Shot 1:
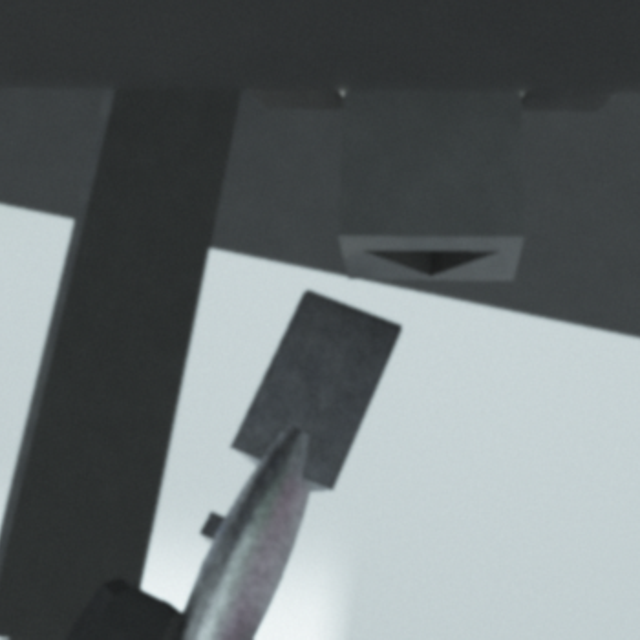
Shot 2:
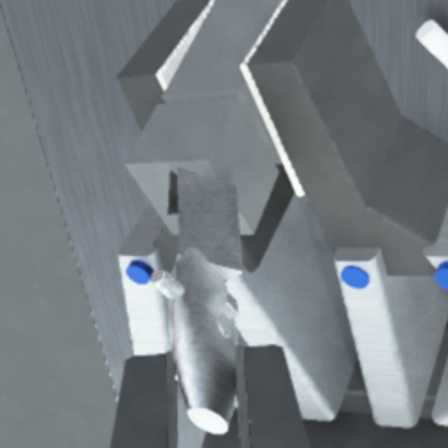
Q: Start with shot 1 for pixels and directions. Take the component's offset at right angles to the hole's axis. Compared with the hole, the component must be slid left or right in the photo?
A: Right
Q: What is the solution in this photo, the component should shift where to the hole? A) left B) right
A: B
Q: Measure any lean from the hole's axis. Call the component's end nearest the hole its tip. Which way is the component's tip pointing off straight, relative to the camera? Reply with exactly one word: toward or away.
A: away
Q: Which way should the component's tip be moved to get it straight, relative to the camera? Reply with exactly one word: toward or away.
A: toward
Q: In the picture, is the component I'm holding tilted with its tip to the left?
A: No
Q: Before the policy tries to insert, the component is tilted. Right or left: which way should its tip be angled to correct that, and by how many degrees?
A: Left, 22 degrees
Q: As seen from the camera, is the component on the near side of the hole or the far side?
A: far
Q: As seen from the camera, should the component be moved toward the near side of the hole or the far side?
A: near
